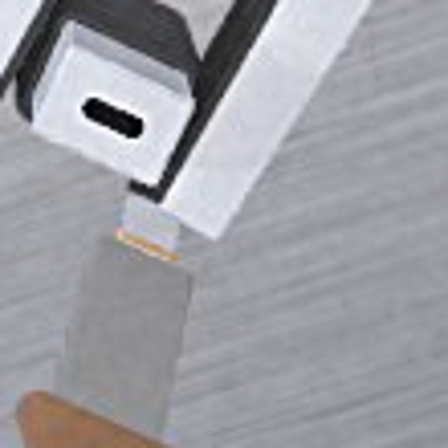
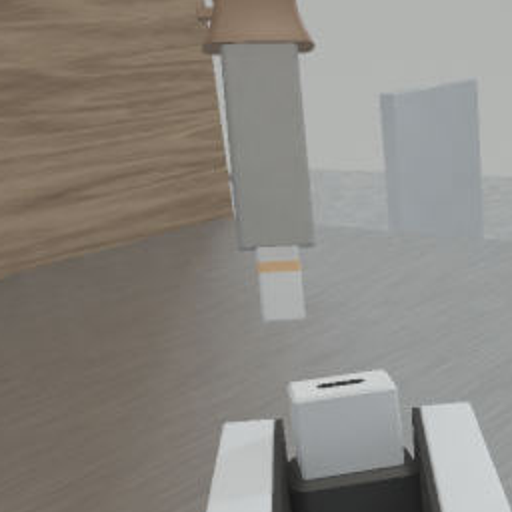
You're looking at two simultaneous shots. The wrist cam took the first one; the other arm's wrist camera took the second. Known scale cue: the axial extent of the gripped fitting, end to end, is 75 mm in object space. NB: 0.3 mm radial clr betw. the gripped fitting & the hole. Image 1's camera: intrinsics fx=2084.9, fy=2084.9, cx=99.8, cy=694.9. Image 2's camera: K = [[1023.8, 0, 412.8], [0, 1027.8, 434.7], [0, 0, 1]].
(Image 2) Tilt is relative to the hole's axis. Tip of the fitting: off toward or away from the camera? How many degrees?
Toward, 17.5°
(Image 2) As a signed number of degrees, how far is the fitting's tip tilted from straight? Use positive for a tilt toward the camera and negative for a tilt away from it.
+17.5°
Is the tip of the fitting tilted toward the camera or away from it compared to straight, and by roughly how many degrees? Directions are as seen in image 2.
Toward the camera, 17.5°
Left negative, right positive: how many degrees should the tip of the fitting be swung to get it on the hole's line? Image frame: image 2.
2.0°
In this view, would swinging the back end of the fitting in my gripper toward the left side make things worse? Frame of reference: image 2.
No
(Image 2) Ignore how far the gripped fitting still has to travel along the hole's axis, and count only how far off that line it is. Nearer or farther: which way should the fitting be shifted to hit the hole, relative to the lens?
Nearer
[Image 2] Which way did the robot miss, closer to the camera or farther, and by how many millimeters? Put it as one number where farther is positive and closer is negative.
+3.3 mm
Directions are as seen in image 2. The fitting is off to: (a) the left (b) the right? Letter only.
a
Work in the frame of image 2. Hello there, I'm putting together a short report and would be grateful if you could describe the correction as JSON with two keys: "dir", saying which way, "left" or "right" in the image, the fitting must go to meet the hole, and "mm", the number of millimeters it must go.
{"dir": "right", "mm": 5.2}
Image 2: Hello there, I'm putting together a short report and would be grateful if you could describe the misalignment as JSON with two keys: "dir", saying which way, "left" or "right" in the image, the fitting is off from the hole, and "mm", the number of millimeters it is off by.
{"dir": "left", "mm": 5.2}
